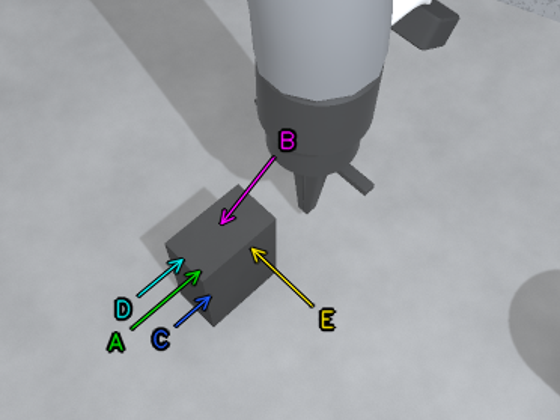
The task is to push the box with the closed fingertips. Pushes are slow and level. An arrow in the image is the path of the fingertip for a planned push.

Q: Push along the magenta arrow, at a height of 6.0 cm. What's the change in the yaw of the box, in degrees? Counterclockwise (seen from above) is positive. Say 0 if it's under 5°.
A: 9

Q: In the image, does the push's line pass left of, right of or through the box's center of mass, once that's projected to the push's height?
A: Left of it

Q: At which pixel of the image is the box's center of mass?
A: (225, 258)

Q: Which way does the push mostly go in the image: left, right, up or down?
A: down

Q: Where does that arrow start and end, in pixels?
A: From (273, 157) to (221, 223)
